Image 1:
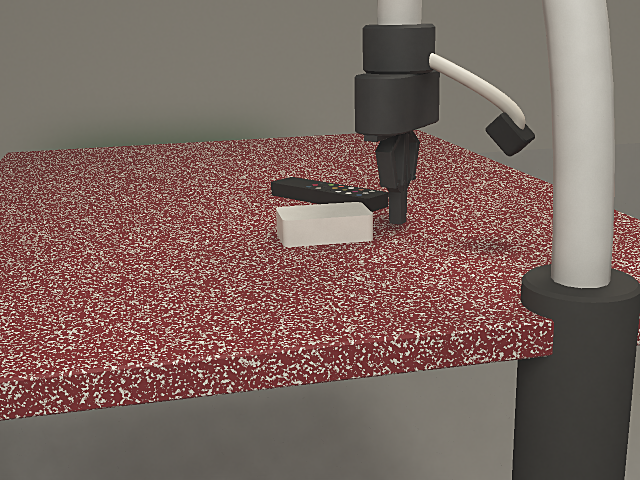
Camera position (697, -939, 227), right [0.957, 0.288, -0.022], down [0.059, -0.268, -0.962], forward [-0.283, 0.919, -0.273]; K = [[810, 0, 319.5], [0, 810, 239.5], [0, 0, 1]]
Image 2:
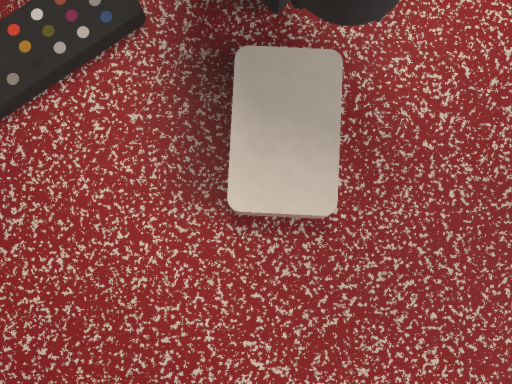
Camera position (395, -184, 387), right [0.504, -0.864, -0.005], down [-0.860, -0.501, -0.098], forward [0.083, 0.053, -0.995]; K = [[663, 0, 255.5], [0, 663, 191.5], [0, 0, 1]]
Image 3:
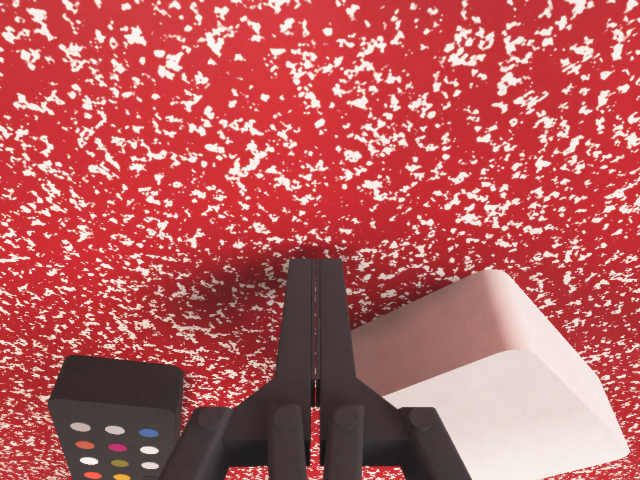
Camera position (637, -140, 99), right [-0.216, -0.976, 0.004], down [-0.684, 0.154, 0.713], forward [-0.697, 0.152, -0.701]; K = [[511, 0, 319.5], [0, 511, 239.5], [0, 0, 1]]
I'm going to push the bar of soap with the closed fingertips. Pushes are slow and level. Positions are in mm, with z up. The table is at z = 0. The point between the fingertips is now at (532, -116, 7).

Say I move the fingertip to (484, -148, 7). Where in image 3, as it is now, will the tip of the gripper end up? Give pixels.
(441, 353)

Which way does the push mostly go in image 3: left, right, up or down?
right

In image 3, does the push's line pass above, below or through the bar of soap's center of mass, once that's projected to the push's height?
Through it

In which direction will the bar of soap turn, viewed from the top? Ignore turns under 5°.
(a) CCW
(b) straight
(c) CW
b
